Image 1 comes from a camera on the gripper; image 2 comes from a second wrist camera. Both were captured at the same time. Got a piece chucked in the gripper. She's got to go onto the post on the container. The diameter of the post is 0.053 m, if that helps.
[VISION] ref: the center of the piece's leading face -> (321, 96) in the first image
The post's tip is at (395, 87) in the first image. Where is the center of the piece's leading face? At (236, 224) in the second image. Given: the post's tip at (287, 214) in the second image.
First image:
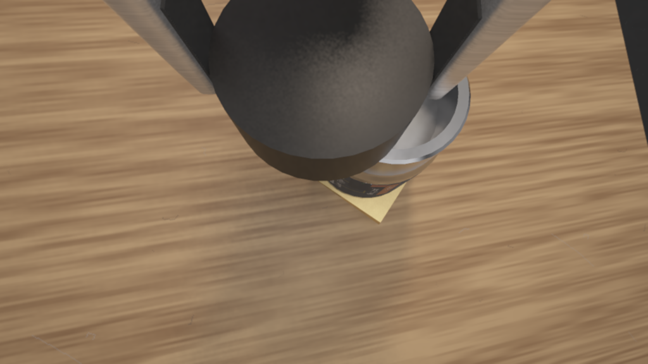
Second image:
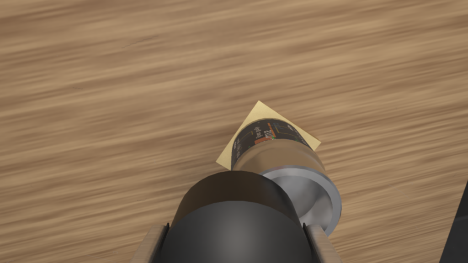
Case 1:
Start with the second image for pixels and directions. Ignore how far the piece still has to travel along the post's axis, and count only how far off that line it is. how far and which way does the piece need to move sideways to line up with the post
25.3 mm right
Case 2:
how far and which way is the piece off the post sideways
25.3 mm left
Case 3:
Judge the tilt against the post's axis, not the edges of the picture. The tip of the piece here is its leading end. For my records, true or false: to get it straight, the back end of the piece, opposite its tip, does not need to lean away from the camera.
False
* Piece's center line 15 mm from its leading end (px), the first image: (322, 70)
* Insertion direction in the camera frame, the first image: [-0.02, 0.18, 0.98]
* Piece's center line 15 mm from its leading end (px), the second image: (236, 248)
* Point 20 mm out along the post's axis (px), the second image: (298, 248)
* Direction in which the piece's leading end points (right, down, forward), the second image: [0.01, -0.29, 0.96]
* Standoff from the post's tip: 1.4 mm
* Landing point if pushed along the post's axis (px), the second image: (236, 222)
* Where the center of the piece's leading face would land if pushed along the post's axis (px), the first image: (321, 98)
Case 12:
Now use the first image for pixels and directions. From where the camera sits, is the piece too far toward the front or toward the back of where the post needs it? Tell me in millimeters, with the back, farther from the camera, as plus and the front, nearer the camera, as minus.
-10.4 mm
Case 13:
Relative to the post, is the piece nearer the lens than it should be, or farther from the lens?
Nearer
